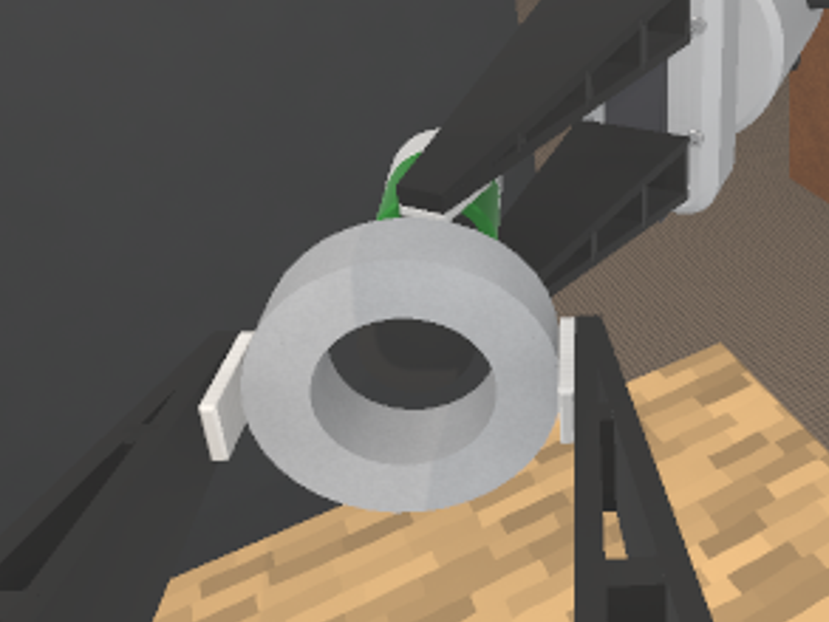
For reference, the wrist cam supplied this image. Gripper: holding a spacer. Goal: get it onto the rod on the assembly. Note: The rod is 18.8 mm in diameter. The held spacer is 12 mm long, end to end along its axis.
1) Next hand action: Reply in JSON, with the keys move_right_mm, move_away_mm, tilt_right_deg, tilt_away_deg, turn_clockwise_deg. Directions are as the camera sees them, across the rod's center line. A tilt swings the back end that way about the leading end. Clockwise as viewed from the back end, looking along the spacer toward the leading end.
{"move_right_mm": 0.5, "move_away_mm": 2.2, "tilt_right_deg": 0, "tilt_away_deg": 0, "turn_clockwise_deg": 0}
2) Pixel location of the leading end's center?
[414, 342]
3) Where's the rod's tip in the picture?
[416, 345]
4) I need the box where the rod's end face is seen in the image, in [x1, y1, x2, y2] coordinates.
[357, 296, 475, 391]
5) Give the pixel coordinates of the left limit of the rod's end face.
[357, 338]
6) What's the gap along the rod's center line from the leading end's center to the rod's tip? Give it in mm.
2.2 mm
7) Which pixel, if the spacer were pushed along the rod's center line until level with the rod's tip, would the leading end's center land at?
[415, 333]
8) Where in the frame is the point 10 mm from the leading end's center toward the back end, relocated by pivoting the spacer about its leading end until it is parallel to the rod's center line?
[405, 387]
